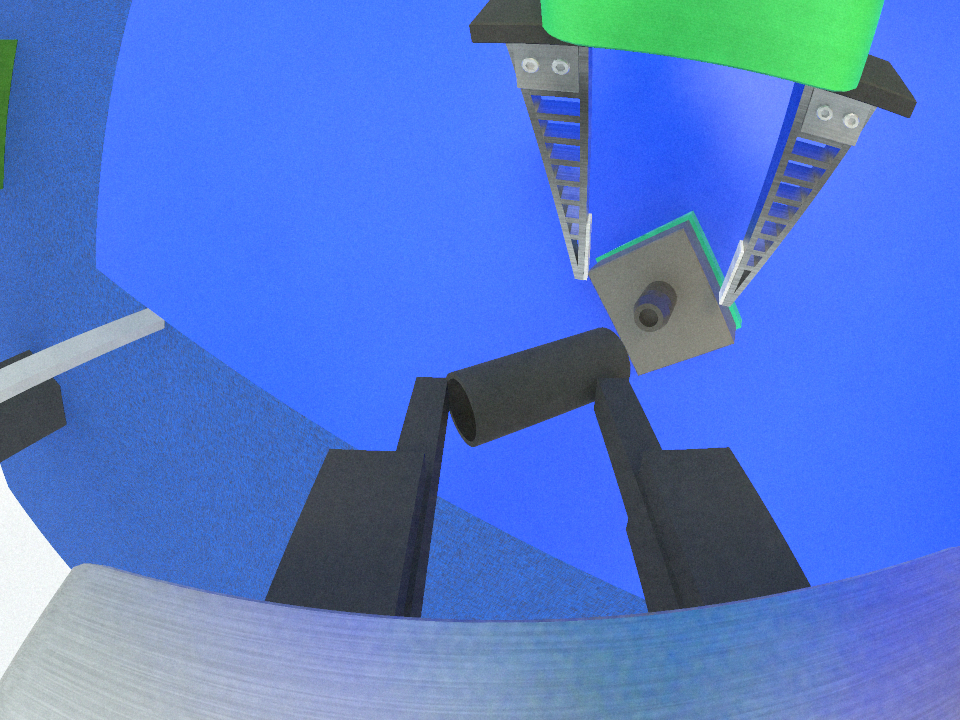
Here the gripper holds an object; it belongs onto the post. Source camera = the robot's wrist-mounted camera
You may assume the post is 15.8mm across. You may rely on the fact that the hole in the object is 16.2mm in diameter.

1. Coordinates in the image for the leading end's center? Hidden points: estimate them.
[608, 359]
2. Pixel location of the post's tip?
[648, 317]
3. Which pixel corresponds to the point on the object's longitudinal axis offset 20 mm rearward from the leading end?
[551, 379]
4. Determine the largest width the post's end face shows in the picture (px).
30
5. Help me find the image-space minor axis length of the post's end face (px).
28
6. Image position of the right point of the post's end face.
[663, 321]
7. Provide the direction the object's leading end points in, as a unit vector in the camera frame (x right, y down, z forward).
[0.89, -0.26, 0.38]
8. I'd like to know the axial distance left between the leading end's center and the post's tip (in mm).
62
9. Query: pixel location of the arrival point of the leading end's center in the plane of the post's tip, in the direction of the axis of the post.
[650, 294]
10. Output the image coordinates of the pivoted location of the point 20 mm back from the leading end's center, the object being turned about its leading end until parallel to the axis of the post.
[586, 392]
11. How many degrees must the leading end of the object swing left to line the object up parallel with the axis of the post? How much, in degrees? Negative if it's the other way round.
33
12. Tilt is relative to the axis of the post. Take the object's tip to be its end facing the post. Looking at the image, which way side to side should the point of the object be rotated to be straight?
Left
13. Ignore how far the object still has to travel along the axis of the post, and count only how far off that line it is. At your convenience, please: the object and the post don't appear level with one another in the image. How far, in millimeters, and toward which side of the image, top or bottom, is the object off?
Toward the top, 10 mm
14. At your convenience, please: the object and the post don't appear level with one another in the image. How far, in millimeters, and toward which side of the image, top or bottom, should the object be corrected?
Toward the bottom, 10 mm
